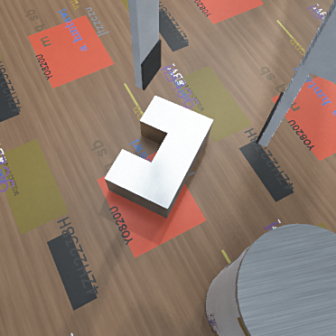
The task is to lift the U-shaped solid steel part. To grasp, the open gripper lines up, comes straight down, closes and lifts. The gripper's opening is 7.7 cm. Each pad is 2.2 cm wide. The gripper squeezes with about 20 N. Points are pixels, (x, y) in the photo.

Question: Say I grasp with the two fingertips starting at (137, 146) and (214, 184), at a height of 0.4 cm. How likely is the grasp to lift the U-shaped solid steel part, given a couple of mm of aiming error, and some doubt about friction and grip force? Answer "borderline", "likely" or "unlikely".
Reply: borderline
